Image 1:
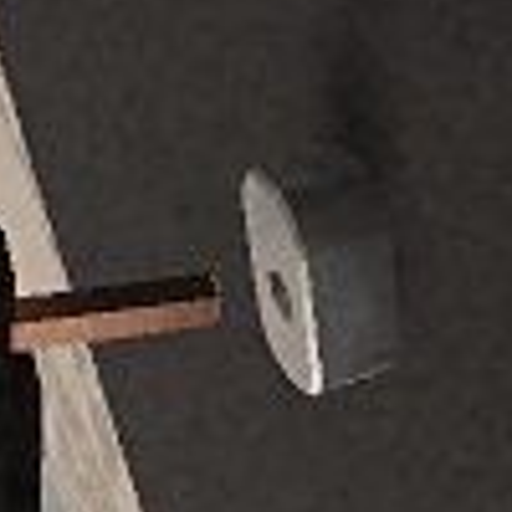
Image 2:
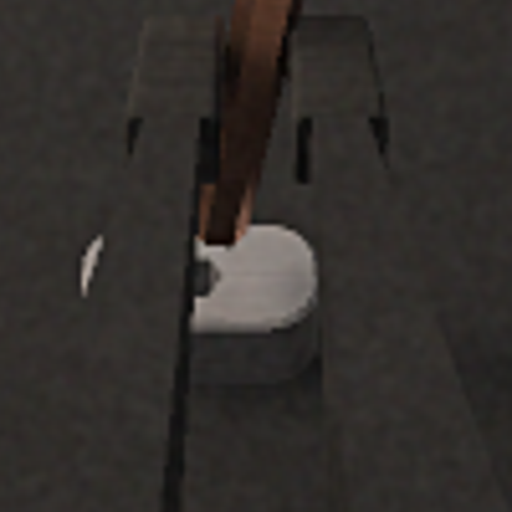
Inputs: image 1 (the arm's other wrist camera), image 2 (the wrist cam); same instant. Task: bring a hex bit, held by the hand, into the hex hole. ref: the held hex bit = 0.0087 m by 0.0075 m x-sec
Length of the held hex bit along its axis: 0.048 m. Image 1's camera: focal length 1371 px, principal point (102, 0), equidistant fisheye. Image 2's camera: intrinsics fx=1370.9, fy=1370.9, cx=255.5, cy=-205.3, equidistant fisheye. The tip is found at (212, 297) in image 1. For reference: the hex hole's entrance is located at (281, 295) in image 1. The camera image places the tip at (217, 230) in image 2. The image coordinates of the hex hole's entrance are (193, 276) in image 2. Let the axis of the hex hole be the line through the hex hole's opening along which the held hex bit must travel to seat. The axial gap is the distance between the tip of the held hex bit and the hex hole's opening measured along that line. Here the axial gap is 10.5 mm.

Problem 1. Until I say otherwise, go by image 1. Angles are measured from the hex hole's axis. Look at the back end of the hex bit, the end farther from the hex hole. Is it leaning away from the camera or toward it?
Toward it
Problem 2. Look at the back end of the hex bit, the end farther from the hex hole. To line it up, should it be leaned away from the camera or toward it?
Away
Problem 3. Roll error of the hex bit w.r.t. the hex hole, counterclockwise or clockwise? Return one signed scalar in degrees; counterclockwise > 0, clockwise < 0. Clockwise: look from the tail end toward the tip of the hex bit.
0
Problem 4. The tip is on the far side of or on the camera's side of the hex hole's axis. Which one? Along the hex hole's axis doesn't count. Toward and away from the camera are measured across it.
Camera's side
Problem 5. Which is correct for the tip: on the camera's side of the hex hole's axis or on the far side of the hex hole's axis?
Camera's side
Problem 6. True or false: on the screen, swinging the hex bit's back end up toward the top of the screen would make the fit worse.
True
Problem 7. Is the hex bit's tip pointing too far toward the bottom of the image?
Yes
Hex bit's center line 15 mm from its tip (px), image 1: (112, 311)
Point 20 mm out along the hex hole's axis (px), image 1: (155, 338)
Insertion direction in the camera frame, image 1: [0.94, -0.26, 0.22]
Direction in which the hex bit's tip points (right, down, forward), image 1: [0.97, -0.08, 0.24]
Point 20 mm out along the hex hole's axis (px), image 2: (188, 183)
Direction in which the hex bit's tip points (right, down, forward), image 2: [-0.18, 0.89, 0.42]
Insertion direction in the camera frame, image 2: [0.00, 0.88, 0.47]
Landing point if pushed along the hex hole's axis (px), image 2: (218, 277)
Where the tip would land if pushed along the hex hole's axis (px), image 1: (278, 275)
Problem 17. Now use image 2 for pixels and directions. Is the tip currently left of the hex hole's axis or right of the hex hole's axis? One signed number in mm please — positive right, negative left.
3.8
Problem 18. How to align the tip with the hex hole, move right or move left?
Left
